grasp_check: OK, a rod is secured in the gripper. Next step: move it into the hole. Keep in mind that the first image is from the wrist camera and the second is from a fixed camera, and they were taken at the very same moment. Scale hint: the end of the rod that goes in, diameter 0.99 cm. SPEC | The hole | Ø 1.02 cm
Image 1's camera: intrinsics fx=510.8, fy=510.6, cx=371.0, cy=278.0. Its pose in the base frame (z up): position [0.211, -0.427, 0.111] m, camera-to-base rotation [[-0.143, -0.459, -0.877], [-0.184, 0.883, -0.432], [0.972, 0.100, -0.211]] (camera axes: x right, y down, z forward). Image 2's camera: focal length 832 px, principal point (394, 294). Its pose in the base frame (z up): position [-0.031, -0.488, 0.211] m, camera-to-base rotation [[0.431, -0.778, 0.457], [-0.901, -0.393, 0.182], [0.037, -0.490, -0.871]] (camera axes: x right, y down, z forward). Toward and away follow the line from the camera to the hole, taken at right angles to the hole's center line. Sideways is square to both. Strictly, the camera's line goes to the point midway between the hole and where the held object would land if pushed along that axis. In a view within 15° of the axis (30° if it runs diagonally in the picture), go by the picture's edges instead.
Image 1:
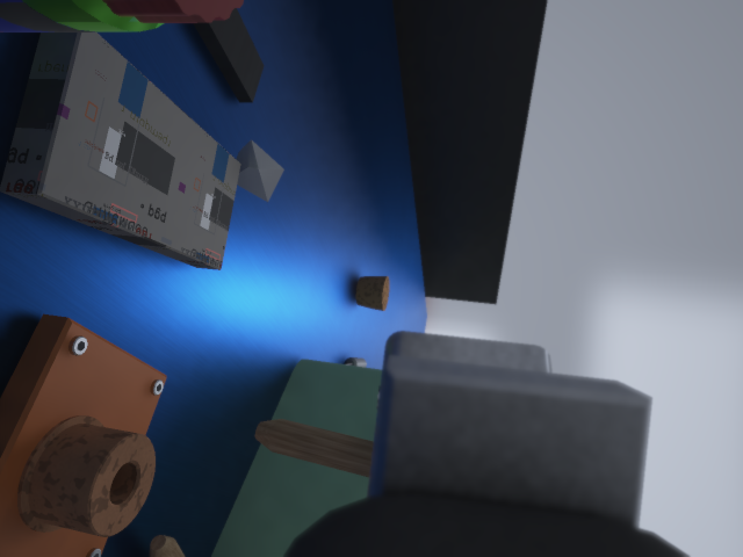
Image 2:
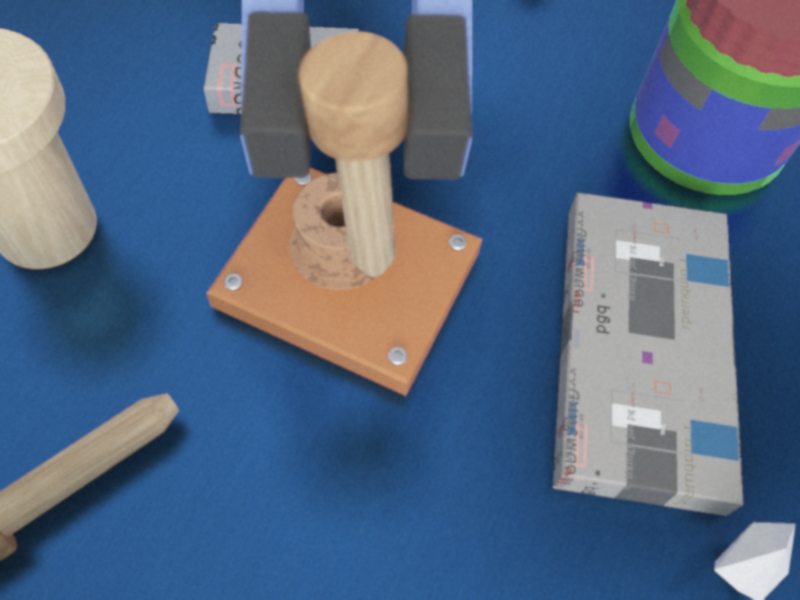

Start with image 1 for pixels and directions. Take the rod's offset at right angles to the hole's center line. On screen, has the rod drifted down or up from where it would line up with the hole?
Up

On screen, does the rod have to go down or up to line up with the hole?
Down

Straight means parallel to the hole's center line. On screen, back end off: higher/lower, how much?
Lower, 4°

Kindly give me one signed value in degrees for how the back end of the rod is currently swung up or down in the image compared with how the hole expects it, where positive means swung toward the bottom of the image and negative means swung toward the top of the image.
+4°

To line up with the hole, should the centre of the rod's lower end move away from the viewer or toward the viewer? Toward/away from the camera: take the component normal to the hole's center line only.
toward
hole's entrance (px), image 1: (125, 483)
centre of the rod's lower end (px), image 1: (259, 430)
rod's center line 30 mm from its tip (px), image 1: (352, 454)
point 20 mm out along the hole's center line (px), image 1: (196, 498)
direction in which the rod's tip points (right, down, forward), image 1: [-0.96, -0.17, 0.21]
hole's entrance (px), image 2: (339, 209)
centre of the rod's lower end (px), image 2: (374, 266)
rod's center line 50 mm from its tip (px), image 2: (358, 117)
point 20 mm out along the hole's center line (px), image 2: (338, 162)
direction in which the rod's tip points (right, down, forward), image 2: [0.04, 0.49, 0.87]
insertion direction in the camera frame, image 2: [-0.04, 0.49, 0.87]
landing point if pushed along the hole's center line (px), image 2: (372, 311)
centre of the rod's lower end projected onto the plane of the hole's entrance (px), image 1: (195, 419)
